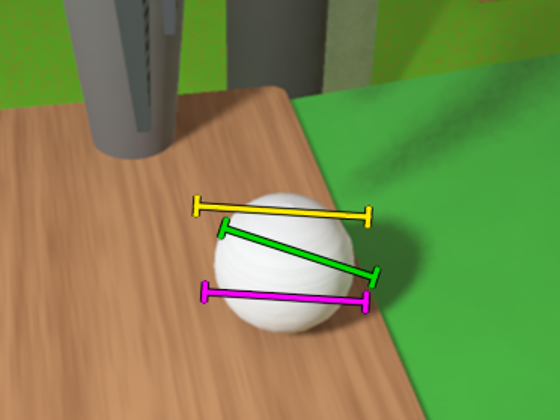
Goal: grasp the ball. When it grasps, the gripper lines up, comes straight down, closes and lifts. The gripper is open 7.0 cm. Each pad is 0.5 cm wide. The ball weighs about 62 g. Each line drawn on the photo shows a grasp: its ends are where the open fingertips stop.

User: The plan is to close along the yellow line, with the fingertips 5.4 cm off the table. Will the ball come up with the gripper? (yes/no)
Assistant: no
